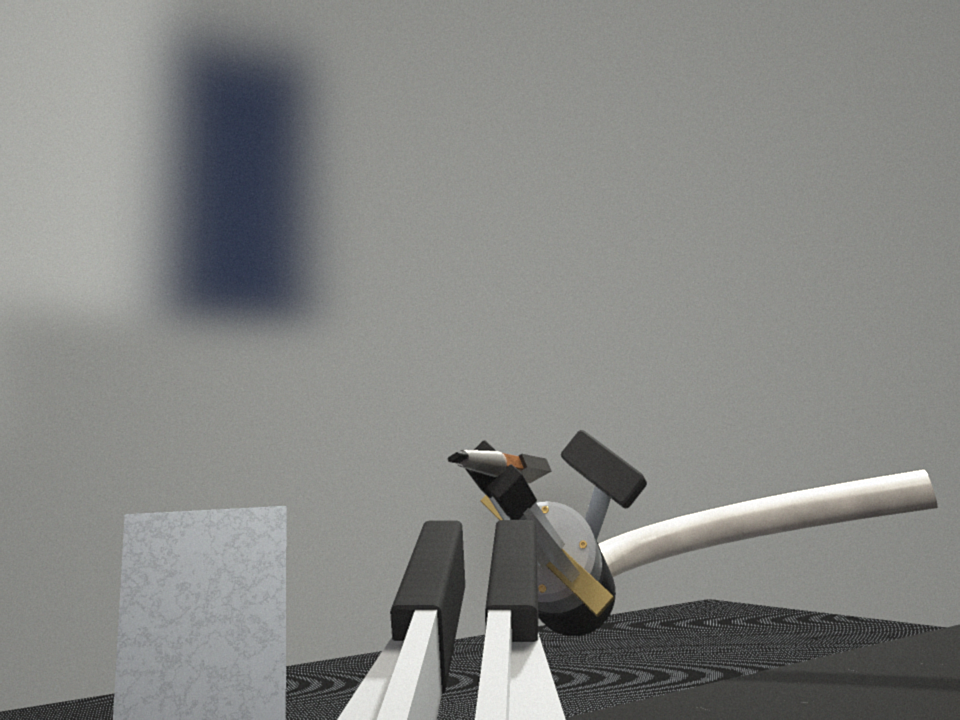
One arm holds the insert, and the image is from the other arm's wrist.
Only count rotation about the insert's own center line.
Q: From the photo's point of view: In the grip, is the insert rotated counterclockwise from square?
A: No

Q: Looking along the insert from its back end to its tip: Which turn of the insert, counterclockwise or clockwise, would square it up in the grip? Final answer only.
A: Clockwise

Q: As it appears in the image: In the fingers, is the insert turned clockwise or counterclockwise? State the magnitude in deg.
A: Clockwise, 26°

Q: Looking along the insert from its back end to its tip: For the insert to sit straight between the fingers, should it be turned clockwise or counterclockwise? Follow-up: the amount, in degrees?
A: Clockwise, 26°
